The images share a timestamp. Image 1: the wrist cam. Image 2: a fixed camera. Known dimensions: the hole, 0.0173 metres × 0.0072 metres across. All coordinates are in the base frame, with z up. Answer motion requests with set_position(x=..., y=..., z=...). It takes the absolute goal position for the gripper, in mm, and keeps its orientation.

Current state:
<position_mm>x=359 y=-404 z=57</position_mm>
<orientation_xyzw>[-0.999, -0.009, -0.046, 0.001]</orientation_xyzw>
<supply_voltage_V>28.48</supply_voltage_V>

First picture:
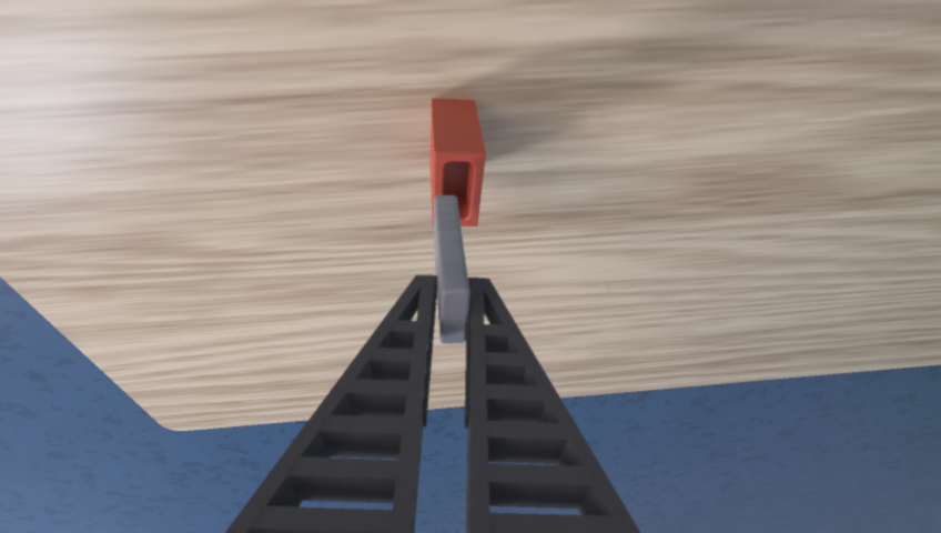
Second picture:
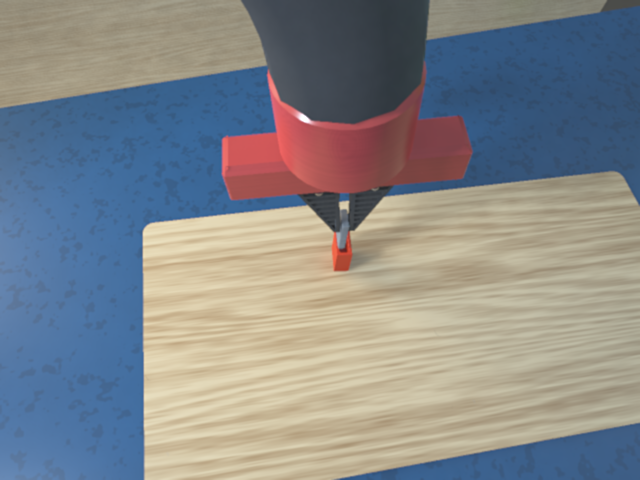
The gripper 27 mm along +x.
set_position(x=386, y=-404, z=57)
